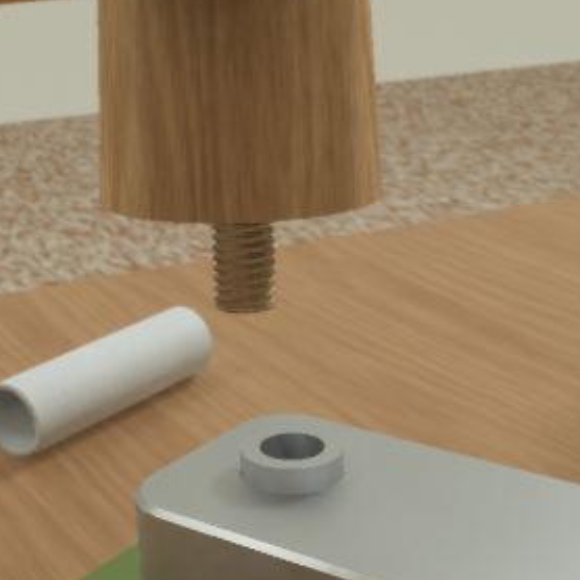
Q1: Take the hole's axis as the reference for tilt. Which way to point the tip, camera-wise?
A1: Away from the camera.
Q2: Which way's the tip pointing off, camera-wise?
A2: Toward the camera.
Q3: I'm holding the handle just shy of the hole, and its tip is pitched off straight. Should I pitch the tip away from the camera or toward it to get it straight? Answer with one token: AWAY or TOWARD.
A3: AWAY
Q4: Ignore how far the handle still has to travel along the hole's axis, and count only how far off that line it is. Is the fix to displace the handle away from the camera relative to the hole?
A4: Yes
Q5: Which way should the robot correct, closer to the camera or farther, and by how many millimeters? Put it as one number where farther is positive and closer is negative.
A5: +9.5 mm
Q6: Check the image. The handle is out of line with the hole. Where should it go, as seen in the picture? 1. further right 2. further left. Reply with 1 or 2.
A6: 1
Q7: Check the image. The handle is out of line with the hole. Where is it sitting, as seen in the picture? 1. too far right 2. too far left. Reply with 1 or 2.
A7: 2
